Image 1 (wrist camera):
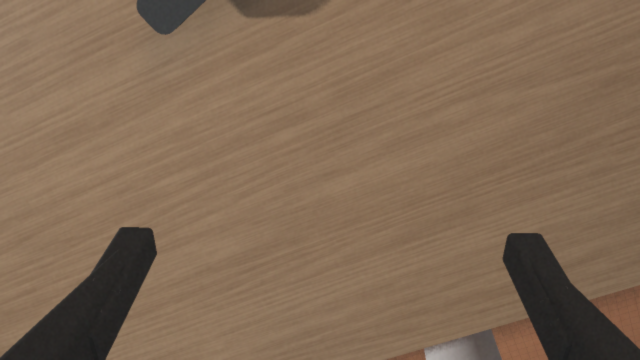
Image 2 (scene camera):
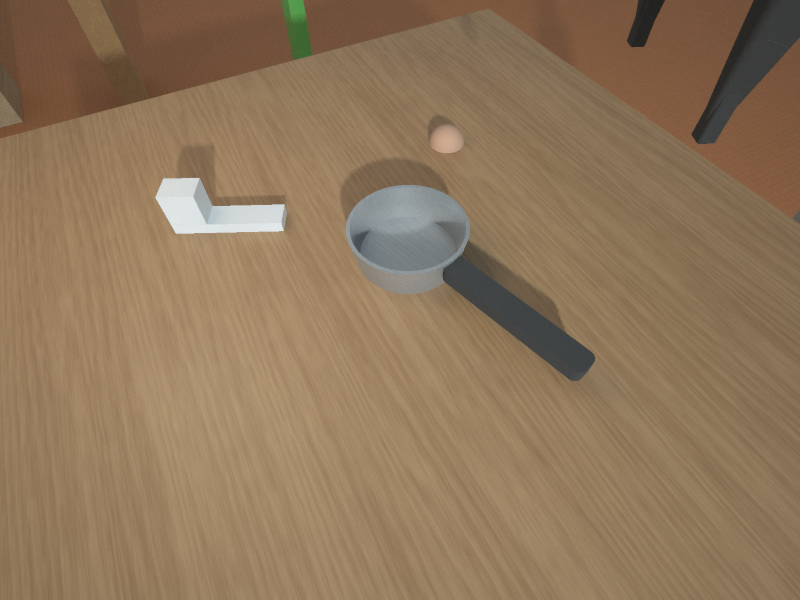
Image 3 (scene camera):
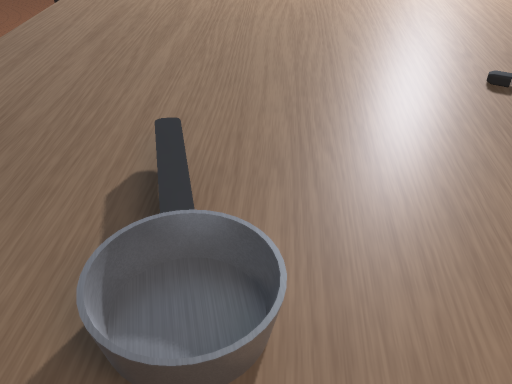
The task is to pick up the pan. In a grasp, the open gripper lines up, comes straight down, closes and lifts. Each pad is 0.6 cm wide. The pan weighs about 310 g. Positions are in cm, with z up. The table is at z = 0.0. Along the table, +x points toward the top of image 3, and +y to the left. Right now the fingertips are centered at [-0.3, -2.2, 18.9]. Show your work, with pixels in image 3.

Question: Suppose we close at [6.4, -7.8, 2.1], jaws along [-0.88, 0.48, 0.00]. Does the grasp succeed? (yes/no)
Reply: Open fingertips: [124, 154] and [189, 110]
Their height above the table: 2.1 cm
Way in: clear.
The fingers overlap it by 1.1 cm from their tips.
They meet a corner or a slope.
That's too steep for friction to hold.
Answer: no
